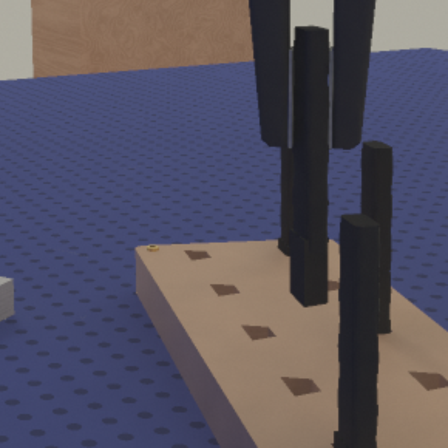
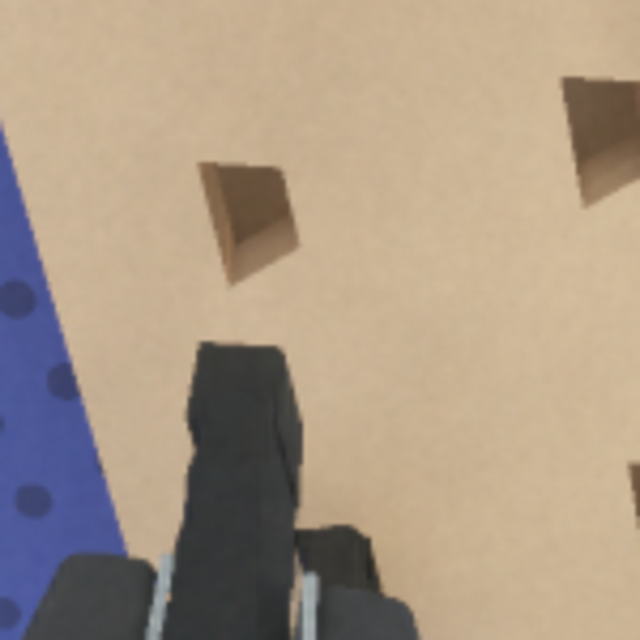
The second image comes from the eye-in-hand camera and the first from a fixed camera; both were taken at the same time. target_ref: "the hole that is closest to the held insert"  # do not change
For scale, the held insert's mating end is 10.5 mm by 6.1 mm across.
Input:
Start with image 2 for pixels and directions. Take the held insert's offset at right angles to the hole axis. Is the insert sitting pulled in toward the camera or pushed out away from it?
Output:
Pushed out away from the camera, 7 mm.
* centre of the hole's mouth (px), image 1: (301, 385)
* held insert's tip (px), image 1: (309, 299)
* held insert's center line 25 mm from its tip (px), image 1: (310, 192)
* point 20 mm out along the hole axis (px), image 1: (302, 304)
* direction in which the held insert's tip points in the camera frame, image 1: [0.04, 0.99, 0.14]
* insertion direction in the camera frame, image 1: [0.04, 0.99, 0.14]
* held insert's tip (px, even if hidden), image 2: (254, 393)
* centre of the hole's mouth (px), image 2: (252, 216)
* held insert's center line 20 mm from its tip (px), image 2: (243, 503)
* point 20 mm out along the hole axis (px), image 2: (241, 291)
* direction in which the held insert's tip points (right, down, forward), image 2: [0.09, -0.42, 0.90]
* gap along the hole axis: 24 mm
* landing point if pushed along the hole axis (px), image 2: (264, 293)
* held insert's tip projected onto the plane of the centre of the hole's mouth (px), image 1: (309, 398)
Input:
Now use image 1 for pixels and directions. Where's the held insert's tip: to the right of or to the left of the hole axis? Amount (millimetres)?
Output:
right, 2 mm
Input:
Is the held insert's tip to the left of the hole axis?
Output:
no
